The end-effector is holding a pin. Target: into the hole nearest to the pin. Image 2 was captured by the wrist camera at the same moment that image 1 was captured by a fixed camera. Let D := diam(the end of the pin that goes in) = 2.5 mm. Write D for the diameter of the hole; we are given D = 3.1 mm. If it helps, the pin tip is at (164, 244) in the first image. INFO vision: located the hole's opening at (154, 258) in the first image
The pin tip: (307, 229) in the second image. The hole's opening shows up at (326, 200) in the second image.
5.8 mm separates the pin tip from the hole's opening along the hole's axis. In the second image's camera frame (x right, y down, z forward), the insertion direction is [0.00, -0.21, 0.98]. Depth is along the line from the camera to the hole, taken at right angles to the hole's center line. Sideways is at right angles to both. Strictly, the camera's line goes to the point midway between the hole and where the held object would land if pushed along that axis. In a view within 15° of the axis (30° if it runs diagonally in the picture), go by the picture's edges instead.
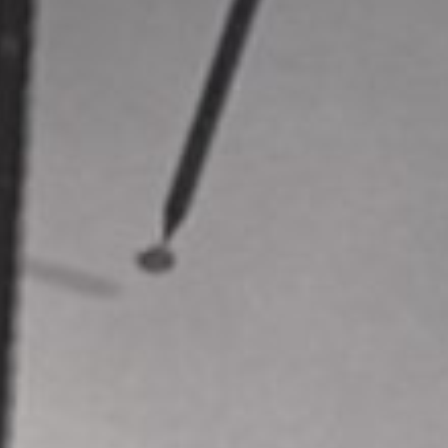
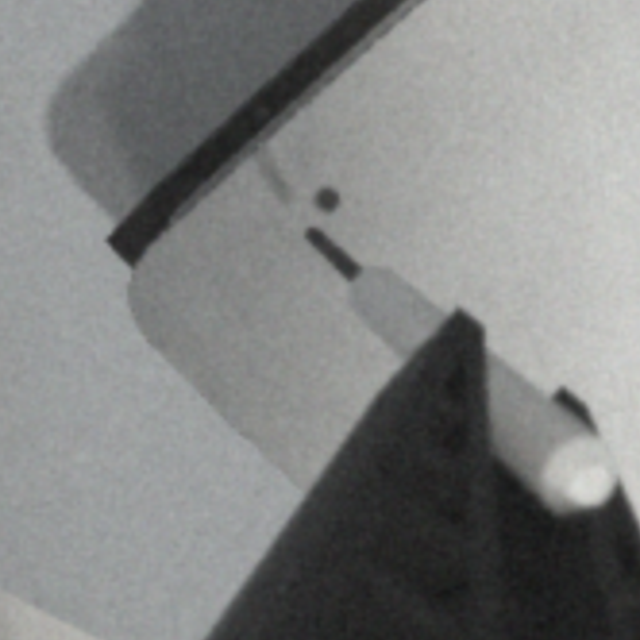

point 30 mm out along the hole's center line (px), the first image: (184, 33)
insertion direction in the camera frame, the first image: [0.00, 0.58, 0.81]
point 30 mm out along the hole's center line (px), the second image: (297, 272)
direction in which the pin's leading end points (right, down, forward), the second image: [-0.38, -0.12, 0.92]
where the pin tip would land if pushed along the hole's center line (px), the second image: (312, 216)
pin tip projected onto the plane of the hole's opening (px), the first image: (158, 285)
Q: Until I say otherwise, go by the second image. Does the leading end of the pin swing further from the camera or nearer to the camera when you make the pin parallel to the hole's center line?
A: nearer
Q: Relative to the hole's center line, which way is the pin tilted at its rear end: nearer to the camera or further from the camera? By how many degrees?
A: 14° nearer
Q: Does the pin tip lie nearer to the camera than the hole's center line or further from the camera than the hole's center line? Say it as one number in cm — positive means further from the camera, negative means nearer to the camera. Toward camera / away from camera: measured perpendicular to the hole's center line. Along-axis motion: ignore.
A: 0.33
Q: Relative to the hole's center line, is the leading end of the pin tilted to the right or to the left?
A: left
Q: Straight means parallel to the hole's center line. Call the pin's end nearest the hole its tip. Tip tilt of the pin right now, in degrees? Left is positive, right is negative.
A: +18°
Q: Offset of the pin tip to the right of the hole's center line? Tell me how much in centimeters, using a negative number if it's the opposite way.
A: -0.09
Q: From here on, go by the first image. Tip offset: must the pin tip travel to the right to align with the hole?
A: no
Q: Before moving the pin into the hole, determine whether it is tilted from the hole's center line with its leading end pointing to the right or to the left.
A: left
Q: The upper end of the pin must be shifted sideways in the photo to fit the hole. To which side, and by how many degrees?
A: Left, 10°
